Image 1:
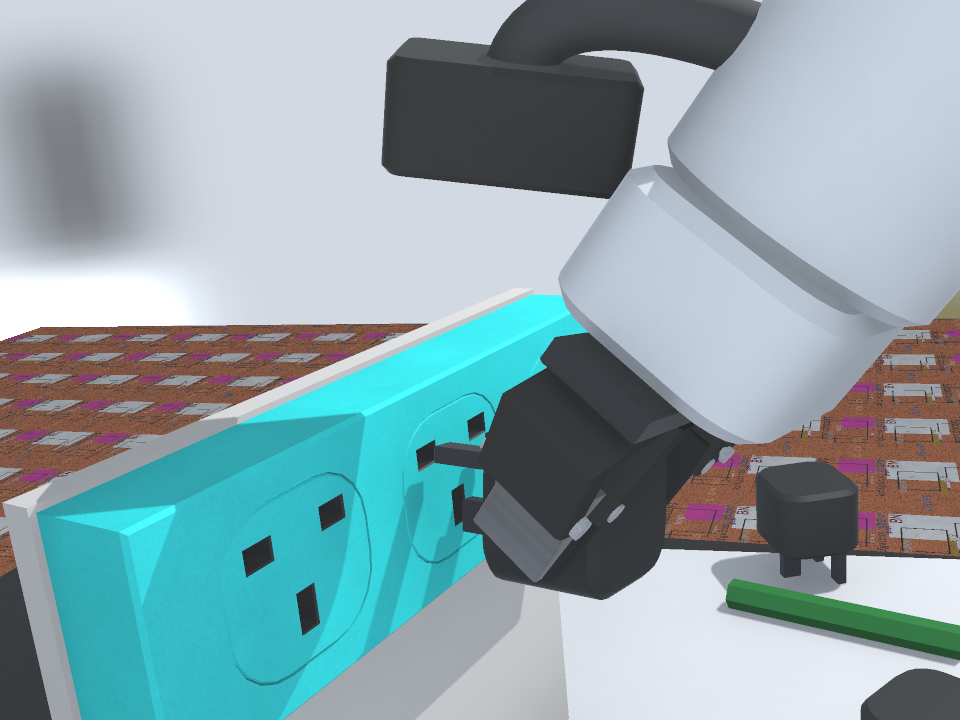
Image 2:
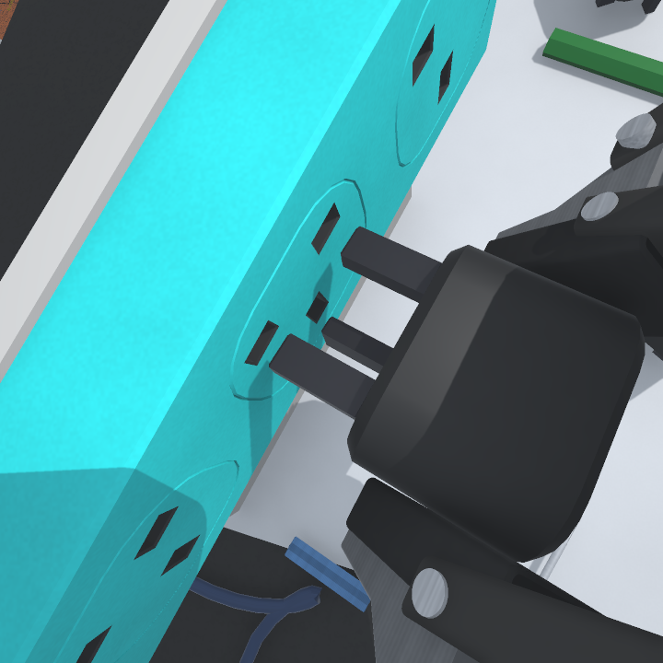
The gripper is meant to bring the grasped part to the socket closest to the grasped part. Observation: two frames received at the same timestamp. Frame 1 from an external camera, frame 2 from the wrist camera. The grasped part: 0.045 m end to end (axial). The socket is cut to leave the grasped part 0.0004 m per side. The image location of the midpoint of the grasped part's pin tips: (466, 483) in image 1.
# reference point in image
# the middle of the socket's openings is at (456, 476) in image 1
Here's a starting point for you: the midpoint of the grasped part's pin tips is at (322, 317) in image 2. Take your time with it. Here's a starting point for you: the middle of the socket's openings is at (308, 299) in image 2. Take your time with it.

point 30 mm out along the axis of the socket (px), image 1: (563, 492)
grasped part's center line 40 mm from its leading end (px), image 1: (615, 505)
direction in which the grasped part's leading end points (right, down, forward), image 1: [-0.84, -0.06, 0.54]
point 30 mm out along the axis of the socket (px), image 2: (455, 376)
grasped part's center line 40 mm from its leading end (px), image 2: (529, 425)
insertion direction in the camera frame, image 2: [-0.85, -0.46, 0.25]
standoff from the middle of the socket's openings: 3.9 mm
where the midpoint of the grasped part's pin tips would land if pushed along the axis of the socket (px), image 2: (305, 308)
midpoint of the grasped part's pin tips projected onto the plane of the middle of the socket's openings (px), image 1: (452, 481)
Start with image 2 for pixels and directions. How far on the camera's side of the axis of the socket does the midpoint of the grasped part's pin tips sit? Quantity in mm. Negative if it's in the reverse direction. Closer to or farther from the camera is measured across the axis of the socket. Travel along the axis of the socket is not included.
-0.5
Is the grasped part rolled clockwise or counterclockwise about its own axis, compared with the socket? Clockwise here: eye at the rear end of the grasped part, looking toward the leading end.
clockwise
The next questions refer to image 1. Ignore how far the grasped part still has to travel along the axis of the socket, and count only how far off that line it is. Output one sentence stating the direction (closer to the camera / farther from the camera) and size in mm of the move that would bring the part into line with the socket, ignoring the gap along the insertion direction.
Move it 1.2 mm farther from the camera.
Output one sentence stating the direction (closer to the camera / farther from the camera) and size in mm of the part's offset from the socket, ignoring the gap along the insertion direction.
The part is 1.2 mm closer to the camera.
